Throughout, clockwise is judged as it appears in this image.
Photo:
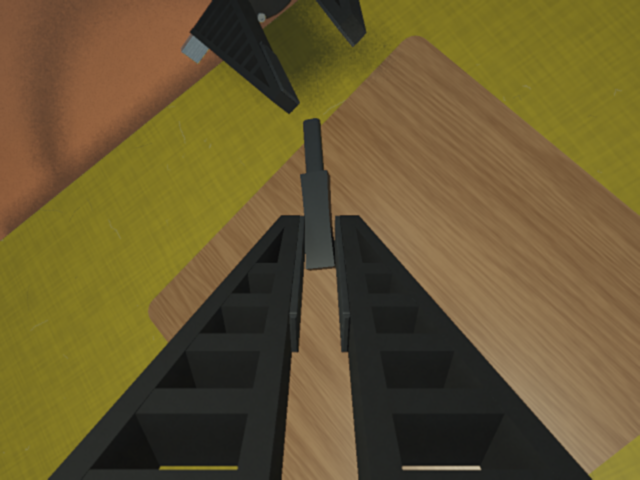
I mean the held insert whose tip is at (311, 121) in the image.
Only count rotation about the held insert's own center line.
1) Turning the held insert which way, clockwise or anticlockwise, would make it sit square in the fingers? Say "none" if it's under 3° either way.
Clockwise
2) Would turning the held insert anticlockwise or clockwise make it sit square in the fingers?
Clockwise
